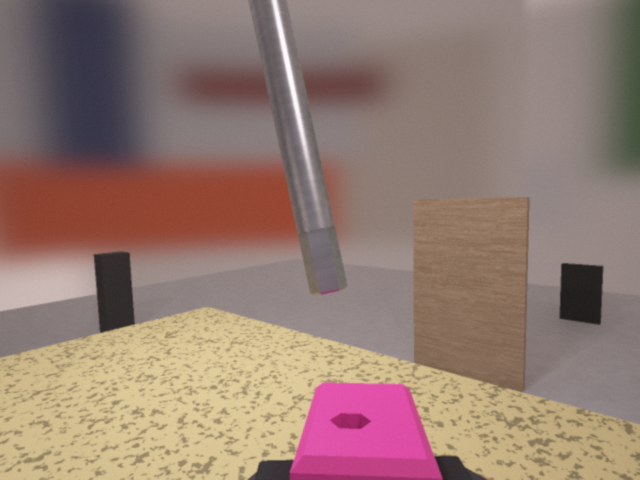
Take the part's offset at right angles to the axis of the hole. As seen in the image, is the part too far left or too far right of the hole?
Too far left
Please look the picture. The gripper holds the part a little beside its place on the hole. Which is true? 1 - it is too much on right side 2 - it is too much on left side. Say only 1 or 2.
2
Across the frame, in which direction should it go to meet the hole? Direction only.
right
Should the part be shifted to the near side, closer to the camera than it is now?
No
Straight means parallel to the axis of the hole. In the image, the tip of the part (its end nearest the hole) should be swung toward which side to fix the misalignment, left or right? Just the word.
left
